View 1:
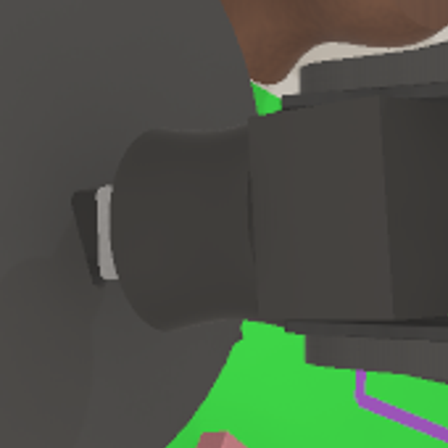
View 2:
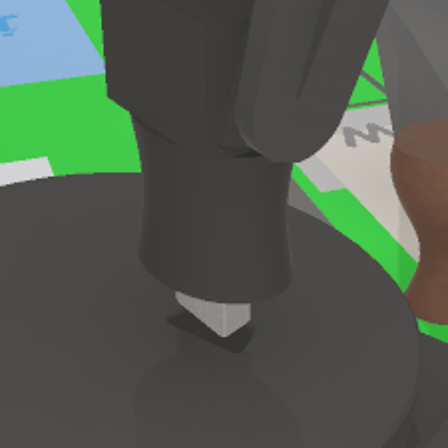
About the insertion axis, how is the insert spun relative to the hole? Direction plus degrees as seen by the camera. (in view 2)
CW 20°

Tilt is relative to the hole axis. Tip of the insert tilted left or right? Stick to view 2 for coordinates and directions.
Right
